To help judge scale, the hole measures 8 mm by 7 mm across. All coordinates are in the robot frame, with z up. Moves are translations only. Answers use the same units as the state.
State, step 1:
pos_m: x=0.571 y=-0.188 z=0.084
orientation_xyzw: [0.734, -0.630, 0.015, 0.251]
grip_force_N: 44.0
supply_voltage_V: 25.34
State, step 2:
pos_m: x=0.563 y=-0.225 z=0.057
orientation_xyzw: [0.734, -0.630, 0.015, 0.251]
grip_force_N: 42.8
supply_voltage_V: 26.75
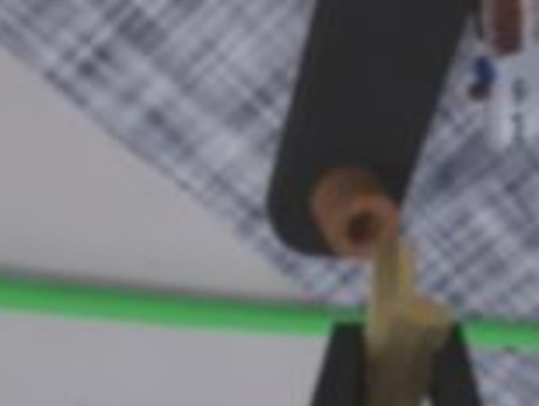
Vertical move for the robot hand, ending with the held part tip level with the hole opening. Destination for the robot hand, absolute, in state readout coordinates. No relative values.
x=0.563 y=-0.225 z=0.045
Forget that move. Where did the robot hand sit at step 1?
x=0.571 y=-0.188 z=0.084
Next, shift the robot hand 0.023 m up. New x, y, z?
x=0.563 y=-0.225 z=0.080
